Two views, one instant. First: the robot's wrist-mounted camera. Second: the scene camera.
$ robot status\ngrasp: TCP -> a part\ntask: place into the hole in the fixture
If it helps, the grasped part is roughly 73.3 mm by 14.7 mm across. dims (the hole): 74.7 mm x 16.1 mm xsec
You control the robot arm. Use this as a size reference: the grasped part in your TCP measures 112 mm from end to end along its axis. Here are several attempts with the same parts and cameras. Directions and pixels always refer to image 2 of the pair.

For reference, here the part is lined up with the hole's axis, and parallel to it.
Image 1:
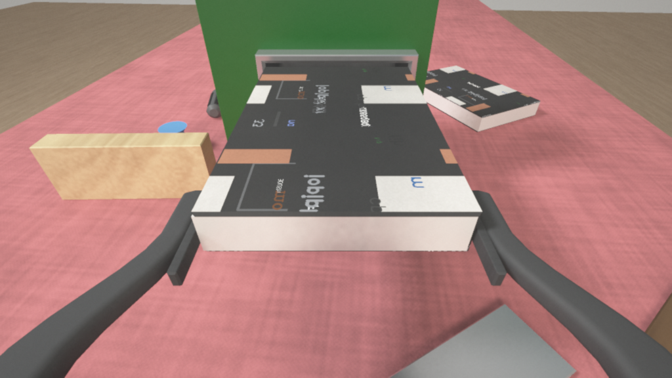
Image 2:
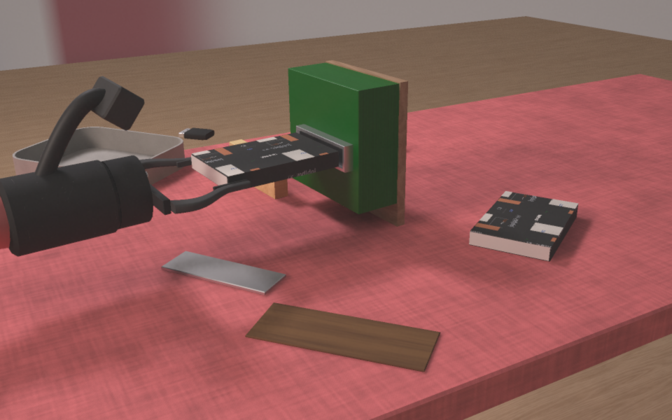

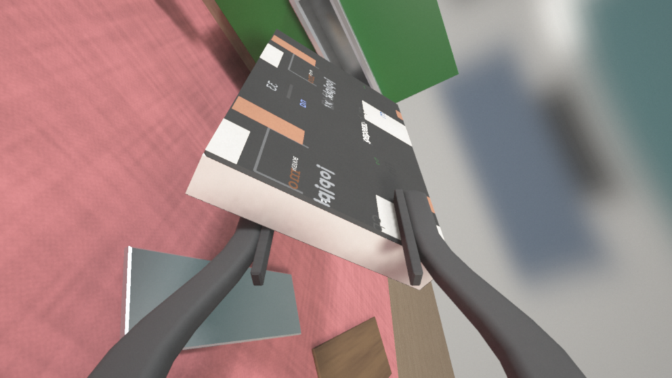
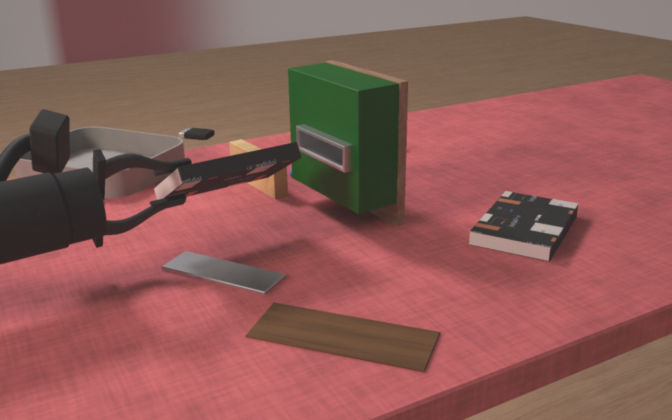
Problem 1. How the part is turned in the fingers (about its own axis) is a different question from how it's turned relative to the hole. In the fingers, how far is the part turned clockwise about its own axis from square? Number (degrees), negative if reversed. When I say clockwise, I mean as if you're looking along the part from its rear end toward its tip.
31.8
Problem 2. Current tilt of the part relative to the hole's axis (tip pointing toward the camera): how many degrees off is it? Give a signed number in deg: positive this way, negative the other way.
0.0
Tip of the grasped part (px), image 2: (282, 160)
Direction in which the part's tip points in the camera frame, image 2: [0.83, -0.23, 0.52]

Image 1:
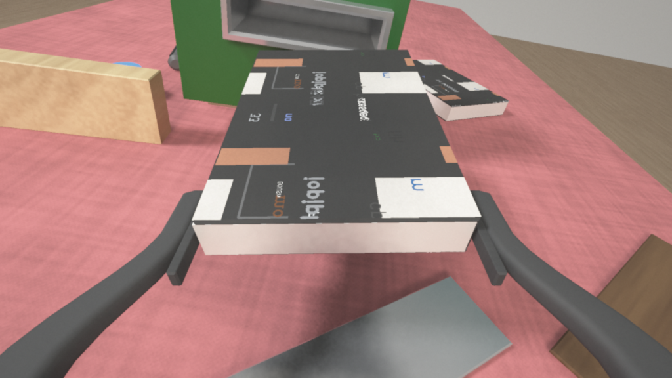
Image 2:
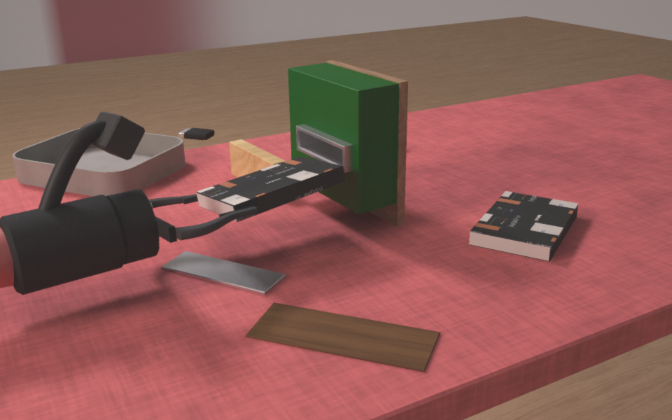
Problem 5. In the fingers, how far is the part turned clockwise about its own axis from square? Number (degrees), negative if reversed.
0.0
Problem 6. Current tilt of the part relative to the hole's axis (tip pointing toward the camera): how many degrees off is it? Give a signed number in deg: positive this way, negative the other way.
0.4
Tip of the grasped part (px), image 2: (322, 168)
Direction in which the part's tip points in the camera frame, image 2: [0.80, -0.32, 0.50]

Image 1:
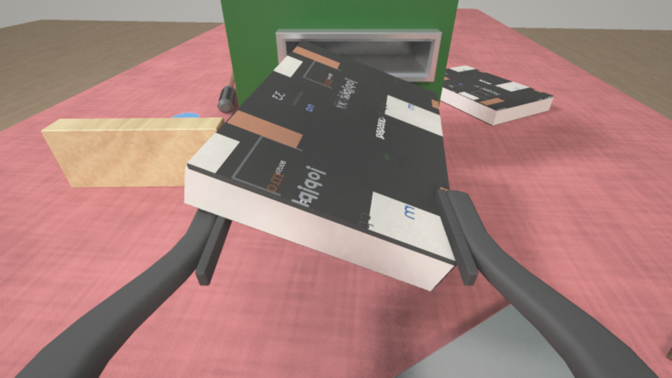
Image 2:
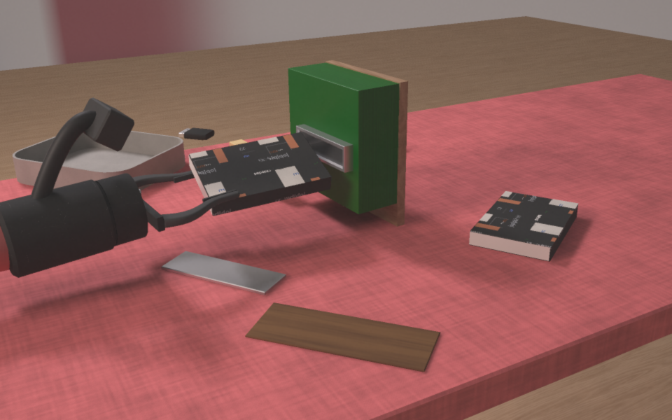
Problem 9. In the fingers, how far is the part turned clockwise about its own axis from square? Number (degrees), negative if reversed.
18.0
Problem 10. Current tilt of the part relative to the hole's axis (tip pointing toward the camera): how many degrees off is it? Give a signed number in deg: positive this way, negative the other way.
10.8
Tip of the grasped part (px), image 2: (315, 159)
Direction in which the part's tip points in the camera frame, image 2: [0.91, -0.22, 0.35]
